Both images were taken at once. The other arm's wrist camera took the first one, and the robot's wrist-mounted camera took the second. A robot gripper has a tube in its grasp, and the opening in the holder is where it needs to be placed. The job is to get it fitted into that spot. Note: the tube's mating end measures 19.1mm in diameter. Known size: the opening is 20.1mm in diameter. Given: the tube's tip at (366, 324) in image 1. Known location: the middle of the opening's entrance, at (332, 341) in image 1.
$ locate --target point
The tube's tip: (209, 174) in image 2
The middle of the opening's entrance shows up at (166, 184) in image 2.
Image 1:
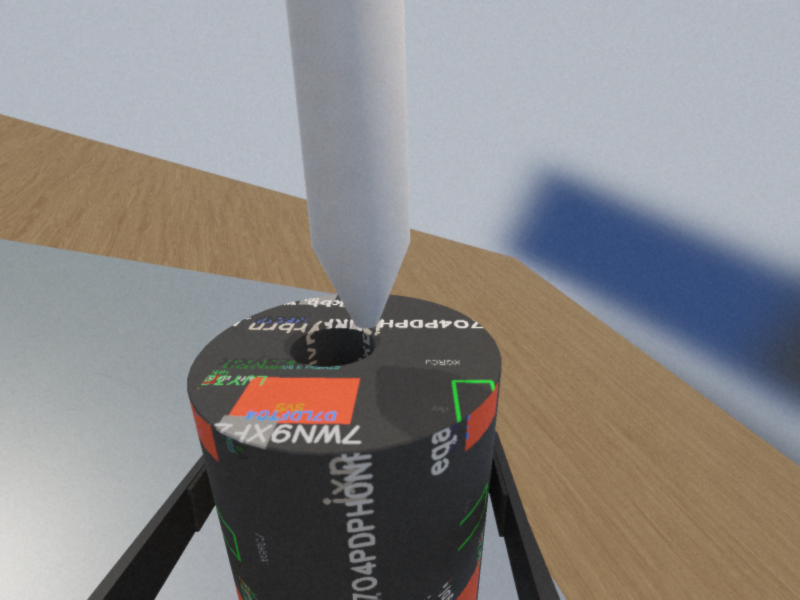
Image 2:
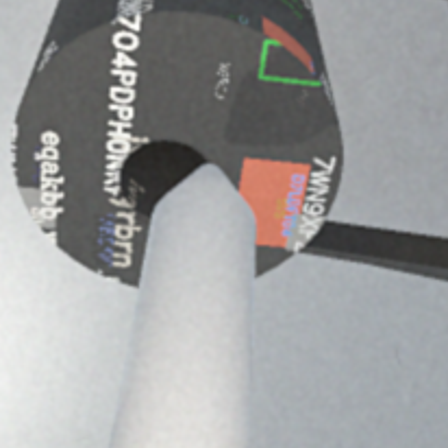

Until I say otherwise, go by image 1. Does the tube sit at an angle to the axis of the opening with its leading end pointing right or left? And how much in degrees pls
Right, 1.1°
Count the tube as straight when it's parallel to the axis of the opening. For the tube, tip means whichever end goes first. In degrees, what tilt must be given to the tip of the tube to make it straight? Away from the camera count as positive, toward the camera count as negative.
+3.3°
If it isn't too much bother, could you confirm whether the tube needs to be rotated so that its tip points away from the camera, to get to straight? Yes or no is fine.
Yes
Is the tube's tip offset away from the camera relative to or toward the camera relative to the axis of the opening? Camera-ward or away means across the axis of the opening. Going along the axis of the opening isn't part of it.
Toward
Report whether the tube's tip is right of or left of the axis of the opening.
Right
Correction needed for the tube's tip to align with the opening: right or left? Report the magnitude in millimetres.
Left, 8 mm
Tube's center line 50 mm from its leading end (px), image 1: (348, 49)
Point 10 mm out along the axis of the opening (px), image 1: (329, 302)
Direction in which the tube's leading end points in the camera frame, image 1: [0.03, 0.94, 0.34]
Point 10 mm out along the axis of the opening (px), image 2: (163, 212)
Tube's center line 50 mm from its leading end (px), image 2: (189, 358)
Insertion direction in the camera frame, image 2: [-0.06, -0.56, 0.83]
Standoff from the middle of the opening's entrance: 9 mm
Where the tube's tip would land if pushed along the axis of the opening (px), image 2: (210, 151)
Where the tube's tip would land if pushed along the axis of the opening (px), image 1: (368, 360)
